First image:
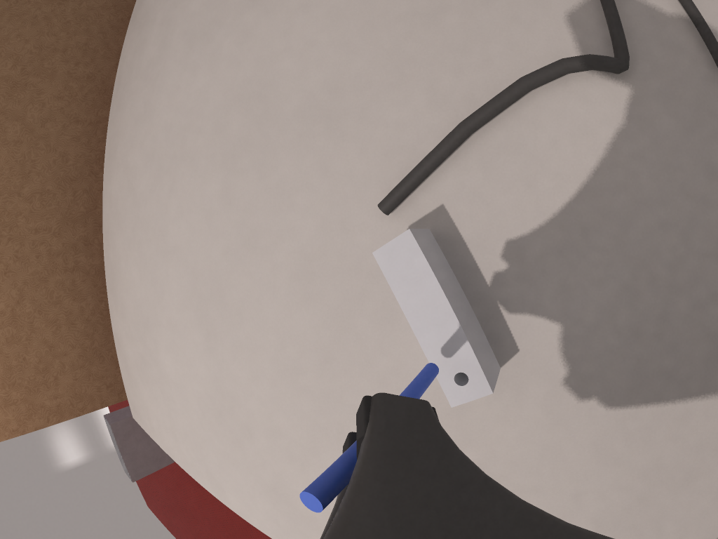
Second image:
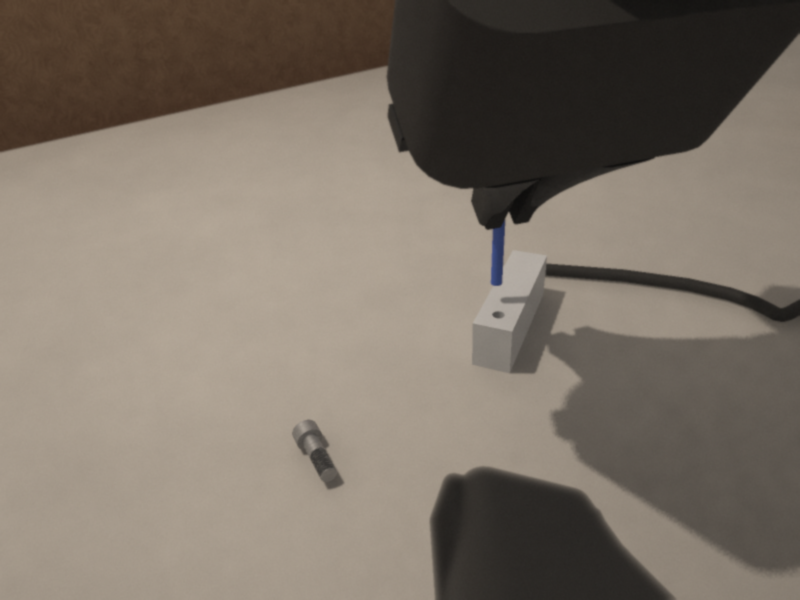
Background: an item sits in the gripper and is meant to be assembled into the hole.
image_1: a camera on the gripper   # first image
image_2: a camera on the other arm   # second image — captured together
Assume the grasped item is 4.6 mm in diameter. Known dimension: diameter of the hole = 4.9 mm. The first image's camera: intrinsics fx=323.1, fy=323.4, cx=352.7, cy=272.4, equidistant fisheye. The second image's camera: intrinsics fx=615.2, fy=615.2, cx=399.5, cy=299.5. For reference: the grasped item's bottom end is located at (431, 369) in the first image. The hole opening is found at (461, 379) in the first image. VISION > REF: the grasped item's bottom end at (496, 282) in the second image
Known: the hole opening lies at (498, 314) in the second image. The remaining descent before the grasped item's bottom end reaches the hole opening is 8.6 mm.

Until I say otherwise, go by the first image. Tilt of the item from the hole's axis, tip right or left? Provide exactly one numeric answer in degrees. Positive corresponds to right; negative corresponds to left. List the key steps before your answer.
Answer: Tip at (431, 369)
50 mm back along its center line: (341, 472)
If it were straight, that would be at (340, 471)
The difference has a component of 1.2 px right
At about 5.14 px/mm, that's 1.2 / 5.14 = 0.2 mm
Its back end leans asin(0.2 / 50) = 0° that way
Answer: 0

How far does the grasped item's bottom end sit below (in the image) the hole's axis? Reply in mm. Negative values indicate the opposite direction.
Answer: -5.6

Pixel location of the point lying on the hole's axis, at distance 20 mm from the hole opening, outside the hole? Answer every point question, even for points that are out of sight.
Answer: (444, 409)

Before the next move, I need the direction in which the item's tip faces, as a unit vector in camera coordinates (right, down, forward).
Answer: [0.51, -0.12, 0.85]

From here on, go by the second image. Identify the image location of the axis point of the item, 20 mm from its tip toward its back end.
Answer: (498, 238)

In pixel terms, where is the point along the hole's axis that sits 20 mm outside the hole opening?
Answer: (500, 271)

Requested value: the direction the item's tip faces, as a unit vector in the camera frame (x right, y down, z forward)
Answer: [0.05, 0.82, 0.57]

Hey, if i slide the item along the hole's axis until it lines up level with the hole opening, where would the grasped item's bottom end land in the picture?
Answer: (495, 300)

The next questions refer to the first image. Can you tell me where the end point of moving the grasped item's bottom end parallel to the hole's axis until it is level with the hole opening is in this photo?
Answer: (439, 359)

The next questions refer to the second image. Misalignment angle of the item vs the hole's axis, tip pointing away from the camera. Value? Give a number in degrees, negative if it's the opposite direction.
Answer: 0

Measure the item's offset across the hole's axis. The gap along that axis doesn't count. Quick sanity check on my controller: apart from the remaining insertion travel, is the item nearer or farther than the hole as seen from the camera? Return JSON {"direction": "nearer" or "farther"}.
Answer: {"direction": "farther"}

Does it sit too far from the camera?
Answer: Yes.
